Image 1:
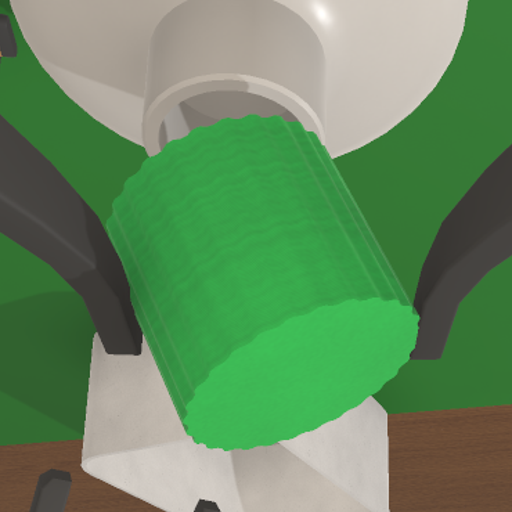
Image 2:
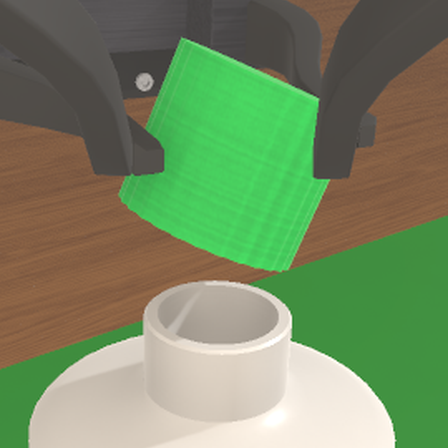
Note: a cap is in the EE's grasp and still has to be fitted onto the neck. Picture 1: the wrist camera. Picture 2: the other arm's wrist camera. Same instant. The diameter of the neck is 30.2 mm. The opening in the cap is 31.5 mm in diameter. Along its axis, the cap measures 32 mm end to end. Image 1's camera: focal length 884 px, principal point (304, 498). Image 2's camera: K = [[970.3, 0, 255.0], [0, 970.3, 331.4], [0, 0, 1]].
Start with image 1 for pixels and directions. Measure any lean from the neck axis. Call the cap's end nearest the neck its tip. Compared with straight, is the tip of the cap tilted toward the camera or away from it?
The tip is tilted 5° away from the camera.
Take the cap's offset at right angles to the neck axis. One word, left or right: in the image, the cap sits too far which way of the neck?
left
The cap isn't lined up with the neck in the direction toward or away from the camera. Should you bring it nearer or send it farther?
Farther
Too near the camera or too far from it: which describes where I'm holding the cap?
Too near the camera.
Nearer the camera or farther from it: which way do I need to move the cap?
Farther from it.
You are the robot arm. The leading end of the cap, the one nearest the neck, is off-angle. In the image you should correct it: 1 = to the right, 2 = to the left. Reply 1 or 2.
1
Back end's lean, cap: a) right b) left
a
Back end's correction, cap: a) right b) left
b
